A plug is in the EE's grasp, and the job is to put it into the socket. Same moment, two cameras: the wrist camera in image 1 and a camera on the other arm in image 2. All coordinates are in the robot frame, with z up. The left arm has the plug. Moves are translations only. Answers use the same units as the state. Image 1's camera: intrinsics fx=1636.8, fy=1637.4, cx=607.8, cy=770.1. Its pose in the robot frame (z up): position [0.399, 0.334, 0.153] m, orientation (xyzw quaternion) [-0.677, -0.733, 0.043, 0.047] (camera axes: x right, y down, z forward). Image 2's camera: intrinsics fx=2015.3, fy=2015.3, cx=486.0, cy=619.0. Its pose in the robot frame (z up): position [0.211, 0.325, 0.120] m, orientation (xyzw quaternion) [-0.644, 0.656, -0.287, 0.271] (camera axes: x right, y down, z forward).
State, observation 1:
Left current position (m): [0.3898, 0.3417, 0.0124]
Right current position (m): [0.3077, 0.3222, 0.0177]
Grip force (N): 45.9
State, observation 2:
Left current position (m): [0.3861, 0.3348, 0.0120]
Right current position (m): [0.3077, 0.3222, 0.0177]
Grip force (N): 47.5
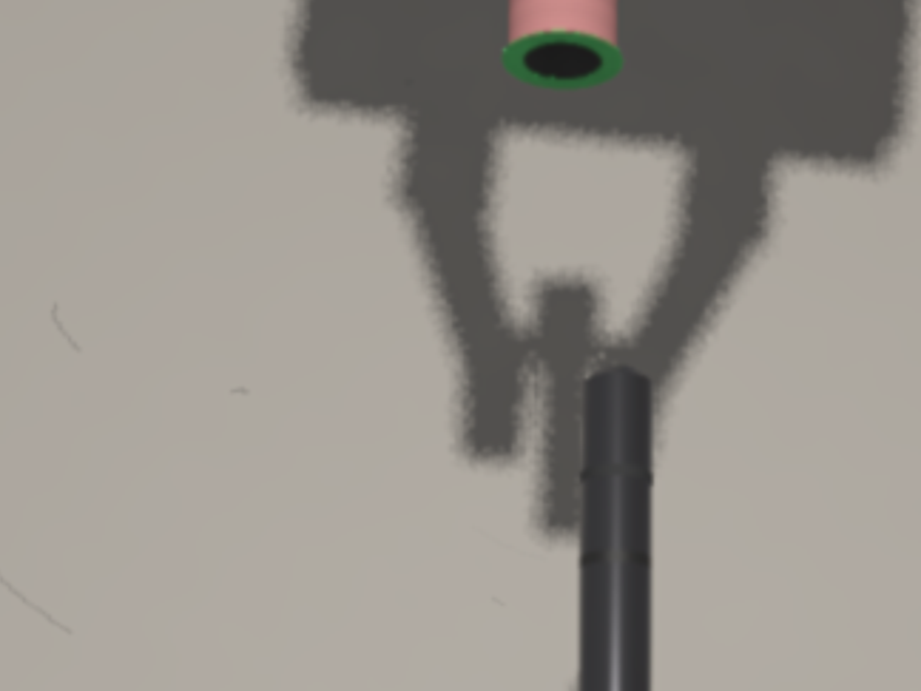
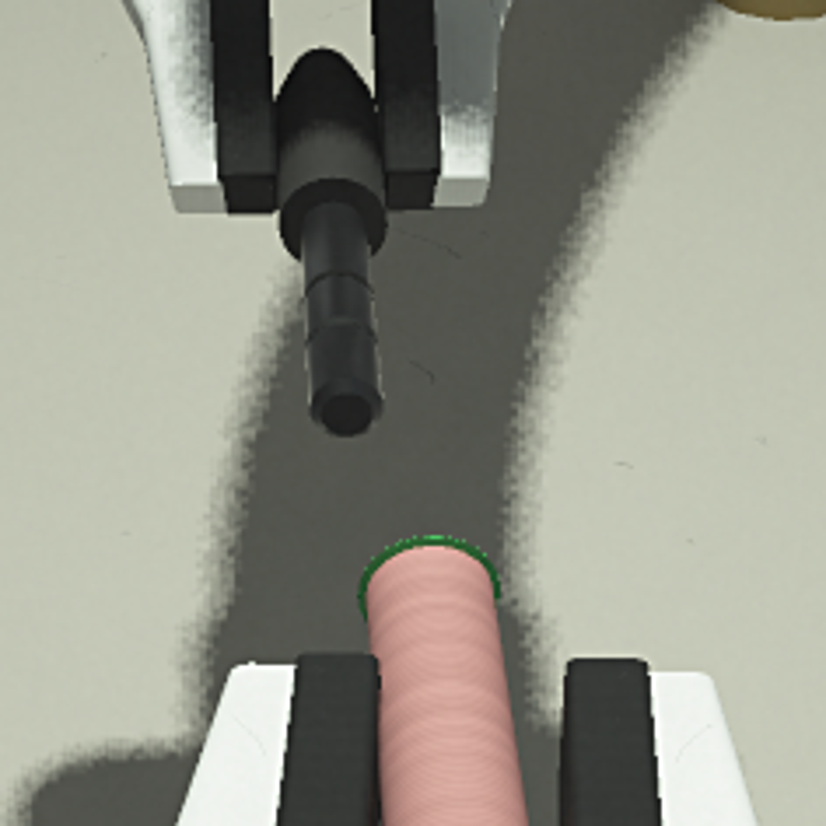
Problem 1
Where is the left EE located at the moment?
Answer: [0.3861, 0.3348, 0.0120]
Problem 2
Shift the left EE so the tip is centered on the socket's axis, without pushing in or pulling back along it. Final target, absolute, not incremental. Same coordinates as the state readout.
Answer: [0.3866, 0.3297, 0.0137]
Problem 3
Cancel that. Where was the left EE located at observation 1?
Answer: [0.3898, 0.3417, 0.0124]
